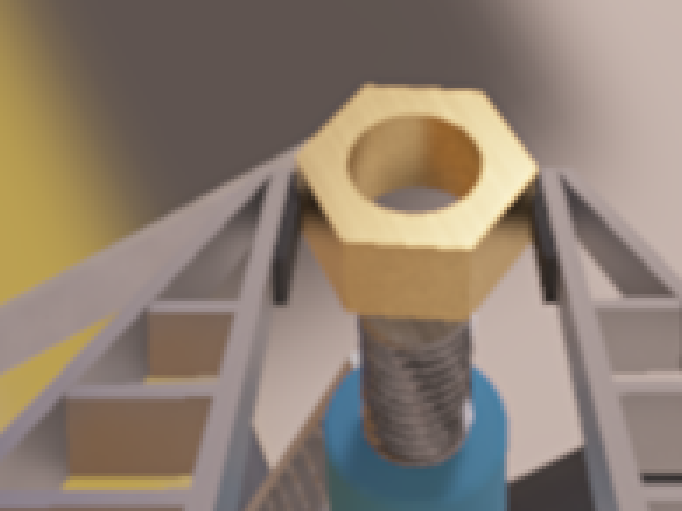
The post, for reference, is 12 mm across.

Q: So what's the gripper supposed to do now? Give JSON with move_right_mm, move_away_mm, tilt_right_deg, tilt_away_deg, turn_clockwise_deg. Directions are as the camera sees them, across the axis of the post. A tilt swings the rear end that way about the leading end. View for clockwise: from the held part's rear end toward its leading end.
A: {"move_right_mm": 0.0, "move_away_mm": 0.0, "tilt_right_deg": 0, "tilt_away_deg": 0, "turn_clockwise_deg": 0}
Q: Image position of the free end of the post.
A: x=415, y=299
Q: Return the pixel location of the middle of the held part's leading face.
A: x=415, y=236
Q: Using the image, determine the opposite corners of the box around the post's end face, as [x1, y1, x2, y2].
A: [357, 253, 473, 347]
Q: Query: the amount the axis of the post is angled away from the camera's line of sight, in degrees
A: 39
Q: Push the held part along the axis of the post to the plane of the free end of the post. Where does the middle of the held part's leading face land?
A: x=415, y=299
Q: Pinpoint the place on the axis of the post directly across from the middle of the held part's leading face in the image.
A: x=415, y=236
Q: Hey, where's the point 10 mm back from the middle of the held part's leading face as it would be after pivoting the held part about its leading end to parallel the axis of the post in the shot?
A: x=415, y=163
